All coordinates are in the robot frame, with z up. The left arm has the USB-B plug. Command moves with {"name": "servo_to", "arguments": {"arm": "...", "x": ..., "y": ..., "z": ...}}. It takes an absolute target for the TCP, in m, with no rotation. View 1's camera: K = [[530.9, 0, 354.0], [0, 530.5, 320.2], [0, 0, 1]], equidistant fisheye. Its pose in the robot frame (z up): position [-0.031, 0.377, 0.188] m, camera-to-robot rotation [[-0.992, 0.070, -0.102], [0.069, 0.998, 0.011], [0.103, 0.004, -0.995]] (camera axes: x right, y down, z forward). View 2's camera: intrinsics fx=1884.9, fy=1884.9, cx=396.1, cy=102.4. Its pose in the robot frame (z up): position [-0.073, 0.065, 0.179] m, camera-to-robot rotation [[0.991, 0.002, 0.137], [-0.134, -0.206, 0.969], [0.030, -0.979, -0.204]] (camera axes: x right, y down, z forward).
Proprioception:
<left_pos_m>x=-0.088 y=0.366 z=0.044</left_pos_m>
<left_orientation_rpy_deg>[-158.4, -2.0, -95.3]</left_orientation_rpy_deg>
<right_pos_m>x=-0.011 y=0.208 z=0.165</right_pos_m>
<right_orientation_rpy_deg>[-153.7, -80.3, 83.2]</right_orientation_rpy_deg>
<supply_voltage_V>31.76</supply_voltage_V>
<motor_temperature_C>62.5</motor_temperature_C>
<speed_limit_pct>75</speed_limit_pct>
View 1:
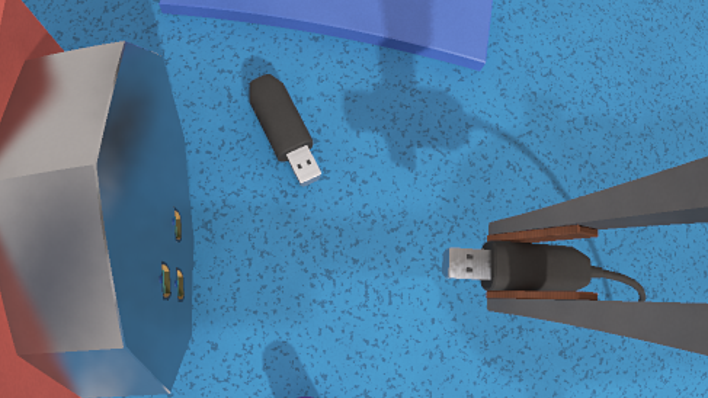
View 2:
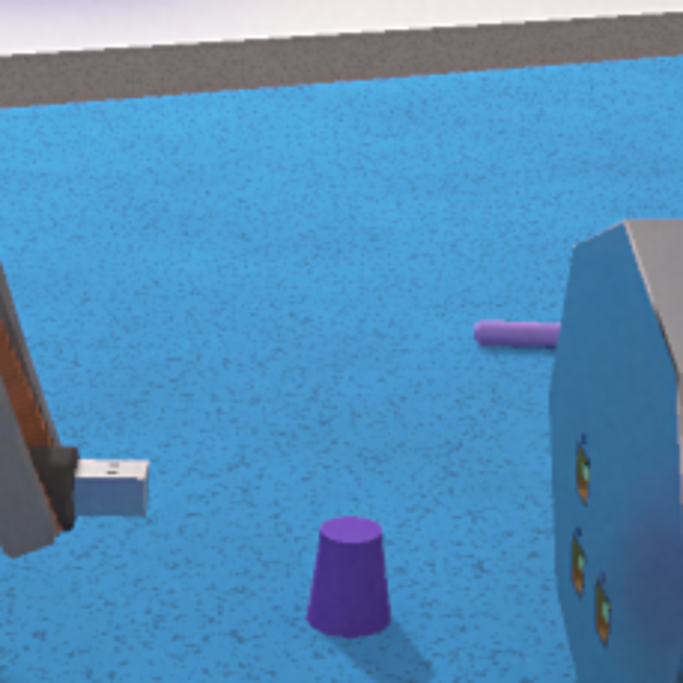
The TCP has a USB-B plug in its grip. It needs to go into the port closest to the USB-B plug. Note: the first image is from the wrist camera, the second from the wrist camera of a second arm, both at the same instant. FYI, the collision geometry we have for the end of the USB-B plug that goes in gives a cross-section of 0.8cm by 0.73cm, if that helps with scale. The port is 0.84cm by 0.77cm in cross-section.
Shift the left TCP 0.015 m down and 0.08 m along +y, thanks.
{"name": "servo_to", "arguments": {"arm": "left", "x": -0.088, "y": 0.446, "z": 0.029}}
